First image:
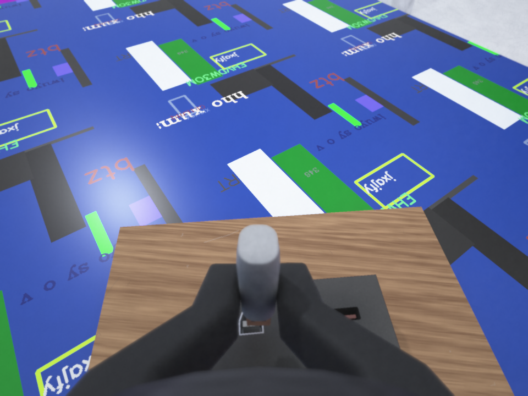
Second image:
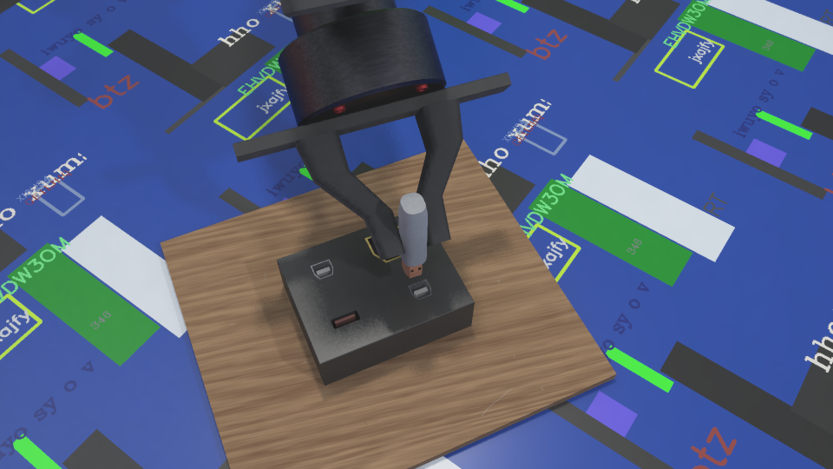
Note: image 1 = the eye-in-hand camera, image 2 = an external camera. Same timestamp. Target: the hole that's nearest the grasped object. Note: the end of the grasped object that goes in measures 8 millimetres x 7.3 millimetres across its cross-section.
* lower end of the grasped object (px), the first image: (258, 315)
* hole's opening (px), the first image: (250, 322)
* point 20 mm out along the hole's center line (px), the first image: (249, 304)
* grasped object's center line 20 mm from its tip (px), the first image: (258, 292)
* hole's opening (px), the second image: (421, 290)
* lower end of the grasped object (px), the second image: (413, 270)
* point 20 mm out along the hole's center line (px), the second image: (421, 266)
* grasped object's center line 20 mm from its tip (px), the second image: (413, 244)
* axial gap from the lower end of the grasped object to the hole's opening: 16 mm
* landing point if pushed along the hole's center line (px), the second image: (413, 287)
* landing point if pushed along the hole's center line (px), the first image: (258, 328)

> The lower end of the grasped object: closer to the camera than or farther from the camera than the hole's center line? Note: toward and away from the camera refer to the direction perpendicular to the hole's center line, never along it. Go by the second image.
farther

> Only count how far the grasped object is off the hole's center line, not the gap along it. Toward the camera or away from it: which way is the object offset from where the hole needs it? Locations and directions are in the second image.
Away

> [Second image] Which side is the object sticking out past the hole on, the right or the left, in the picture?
left

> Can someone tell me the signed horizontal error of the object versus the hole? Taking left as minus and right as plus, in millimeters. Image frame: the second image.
-4 mm

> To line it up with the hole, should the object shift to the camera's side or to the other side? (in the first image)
the other side
